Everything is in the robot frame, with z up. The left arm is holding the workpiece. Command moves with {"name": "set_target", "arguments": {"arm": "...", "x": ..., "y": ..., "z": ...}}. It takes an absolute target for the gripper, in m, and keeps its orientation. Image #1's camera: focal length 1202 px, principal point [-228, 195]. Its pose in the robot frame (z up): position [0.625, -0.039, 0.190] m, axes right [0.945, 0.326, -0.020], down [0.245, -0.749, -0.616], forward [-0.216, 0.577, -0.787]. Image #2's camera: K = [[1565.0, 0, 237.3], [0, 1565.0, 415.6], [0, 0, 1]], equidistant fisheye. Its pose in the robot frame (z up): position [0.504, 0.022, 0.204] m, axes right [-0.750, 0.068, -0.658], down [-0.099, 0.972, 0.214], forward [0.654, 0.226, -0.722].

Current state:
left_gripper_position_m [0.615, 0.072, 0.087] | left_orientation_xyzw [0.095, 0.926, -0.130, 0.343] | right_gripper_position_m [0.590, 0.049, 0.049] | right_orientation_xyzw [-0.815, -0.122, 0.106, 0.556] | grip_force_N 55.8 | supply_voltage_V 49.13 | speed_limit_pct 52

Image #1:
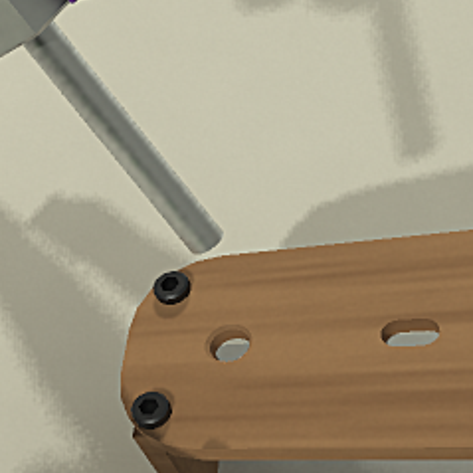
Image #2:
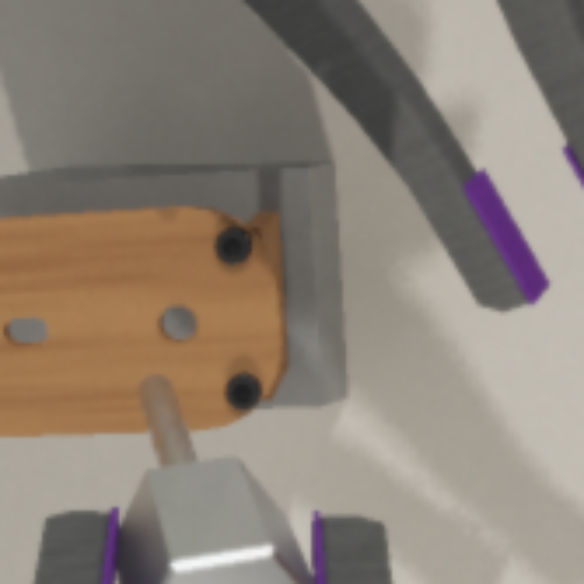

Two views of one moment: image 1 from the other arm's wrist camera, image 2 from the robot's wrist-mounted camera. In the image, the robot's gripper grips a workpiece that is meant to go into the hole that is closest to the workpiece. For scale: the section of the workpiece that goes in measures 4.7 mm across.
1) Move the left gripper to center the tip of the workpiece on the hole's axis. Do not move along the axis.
{"name": "set_target", "arguments": {"arm": "left", "x": 0.614, "y": 0.066, "z": 0.086}}
